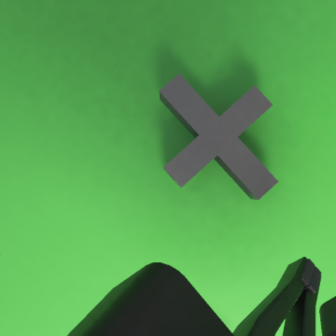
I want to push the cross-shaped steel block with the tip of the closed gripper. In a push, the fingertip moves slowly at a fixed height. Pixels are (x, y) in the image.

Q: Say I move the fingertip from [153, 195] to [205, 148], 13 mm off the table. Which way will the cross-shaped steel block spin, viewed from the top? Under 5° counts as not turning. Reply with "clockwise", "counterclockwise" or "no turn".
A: no turn
